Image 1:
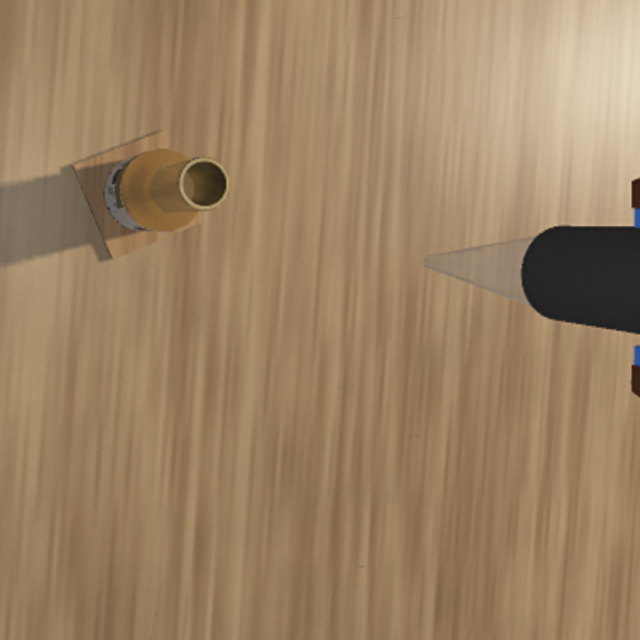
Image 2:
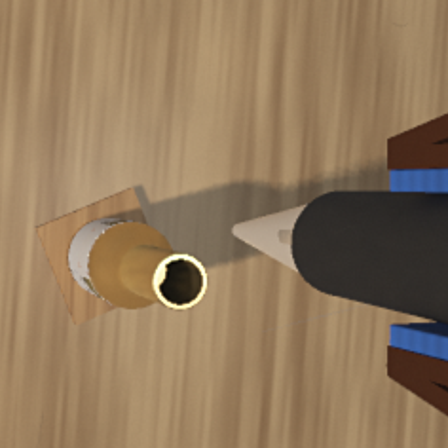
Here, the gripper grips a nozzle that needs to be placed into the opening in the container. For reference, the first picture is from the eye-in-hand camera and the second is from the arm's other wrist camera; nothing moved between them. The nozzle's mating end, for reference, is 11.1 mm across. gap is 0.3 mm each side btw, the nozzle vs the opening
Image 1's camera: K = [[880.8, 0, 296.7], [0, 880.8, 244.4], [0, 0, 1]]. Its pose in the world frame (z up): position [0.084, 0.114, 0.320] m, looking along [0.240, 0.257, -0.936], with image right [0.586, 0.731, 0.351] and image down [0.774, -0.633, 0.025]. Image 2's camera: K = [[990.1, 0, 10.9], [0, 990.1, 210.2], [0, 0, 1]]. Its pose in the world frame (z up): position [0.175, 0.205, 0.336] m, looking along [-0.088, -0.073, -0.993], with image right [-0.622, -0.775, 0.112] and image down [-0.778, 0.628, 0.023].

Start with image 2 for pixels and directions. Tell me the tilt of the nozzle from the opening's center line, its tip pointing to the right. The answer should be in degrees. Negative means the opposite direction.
0
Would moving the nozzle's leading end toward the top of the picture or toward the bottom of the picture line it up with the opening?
Down
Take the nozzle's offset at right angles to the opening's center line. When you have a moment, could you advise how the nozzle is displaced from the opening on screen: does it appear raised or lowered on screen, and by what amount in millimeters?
Raised, 16.8 mm
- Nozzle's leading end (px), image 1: [428, 261]
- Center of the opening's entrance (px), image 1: [204, 183]
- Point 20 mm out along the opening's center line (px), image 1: [225, 180]
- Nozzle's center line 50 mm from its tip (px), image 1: [633, 279]
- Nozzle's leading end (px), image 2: [239, 230]
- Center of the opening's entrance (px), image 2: [180, 281]
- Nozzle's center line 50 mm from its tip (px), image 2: [398, 250]
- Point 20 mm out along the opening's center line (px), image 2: [205, 290]
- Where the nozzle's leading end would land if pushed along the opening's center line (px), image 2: [115, 214]
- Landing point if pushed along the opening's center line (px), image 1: [264, 247]
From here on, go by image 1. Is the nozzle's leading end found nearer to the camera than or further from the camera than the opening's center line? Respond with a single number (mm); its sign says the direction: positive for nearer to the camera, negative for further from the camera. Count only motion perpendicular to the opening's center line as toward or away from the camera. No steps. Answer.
-16.1
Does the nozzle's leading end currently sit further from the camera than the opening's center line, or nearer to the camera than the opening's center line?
Further
